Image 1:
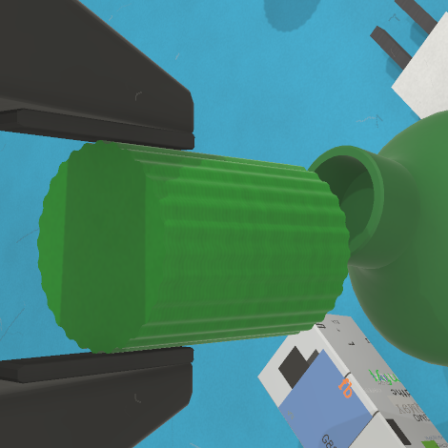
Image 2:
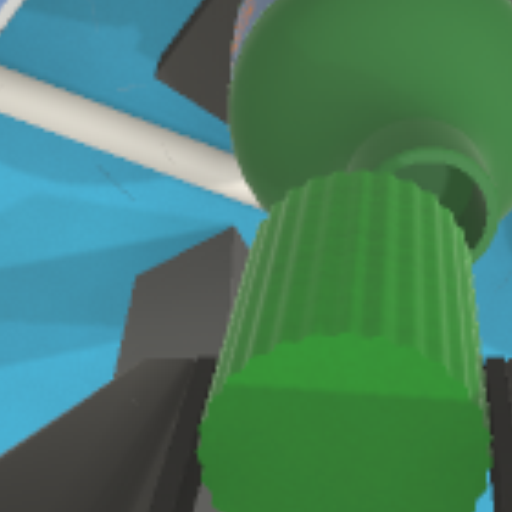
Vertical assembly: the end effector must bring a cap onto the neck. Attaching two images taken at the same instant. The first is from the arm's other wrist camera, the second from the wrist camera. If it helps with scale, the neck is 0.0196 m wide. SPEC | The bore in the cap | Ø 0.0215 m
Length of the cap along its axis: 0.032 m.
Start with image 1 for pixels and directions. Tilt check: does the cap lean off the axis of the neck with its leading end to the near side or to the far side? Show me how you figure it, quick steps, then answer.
If it were straight, the cap would be seen about 46° from end-on
It's seen about 45° from end-on
Its tail end leans 46 - 45 = 1° to the near side, so its leading end points to the far side
=> far side

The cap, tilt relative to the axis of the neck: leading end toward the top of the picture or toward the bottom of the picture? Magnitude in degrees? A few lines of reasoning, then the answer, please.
Leading end at [285, 249]
30 mm back along its center line: [109, 247]
If it were straight, that would be at [110, 215]
The difference has a component of 31.2 px toward the bottom of the picture
At about 8.03 px/mm, that's 31.2 / 8.03 = 3.9 mm
Its tail end leans asin(3.9 / 30) = 7° that way, so its leading end points toward the top of the picture
=> up, 7°

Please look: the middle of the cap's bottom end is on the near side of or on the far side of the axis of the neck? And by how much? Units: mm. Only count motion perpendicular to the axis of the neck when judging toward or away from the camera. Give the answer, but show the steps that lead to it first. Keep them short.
Image 1: leading end at [285, 249], neck at [336, 202]
Image 2: leading end at [360, 270], neck at [426, 218]
Let g be the gap along the axis, d the offset away from image 1's camera, and s the offset downward in image 1
s ≈ 9.2 mm
In image 1 it looks 5.5 mm out along the axis: 0.69 g + 0.72 d - 0.03 s = 5.5
In image 2 it looks 3.3 mm out along the axis: 0.49 g - 0.78 d - 0.38 s = 3.3
Solving: g = 10.5 mm, d = -2.1 mm
=> near side, 2.1 mm

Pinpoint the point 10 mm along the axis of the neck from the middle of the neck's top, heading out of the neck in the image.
[292, 190]

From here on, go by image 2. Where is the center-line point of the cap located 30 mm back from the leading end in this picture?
[345, 445]

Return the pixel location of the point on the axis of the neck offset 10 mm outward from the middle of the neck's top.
[438, 258]

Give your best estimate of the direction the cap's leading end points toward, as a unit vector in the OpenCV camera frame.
[0.00, -0.34, 0.94]

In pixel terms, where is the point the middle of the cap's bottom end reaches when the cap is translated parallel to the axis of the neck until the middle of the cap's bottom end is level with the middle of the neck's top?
[352, 227]

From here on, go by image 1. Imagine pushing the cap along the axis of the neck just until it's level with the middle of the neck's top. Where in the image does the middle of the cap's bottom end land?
[332, 259]
